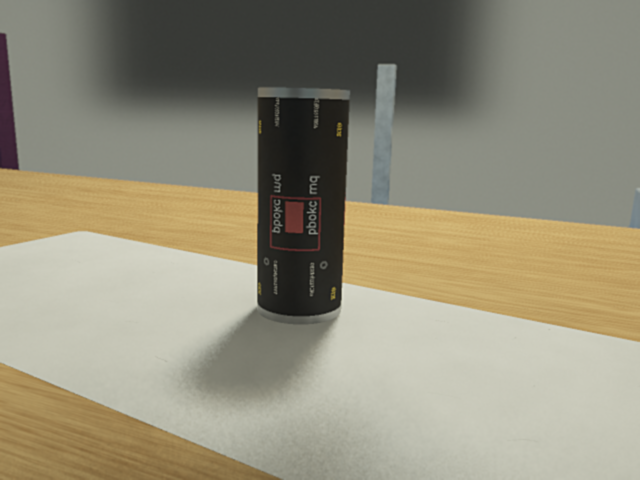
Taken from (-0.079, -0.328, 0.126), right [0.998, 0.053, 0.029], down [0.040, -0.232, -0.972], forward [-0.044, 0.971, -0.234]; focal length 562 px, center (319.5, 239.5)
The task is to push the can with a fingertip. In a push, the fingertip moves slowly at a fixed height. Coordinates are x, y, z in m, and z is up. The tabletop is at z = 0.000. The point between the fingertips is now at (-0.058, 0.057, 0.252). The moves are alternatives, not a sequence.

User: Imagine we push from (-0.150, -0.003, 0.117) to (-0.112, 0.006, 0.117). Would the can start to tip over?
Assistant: Yes

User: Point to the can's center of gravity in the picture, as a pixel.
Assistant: (301, 204)

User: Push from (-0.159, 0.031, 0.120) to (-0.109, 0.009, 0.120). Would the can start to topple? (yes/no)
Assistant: yes
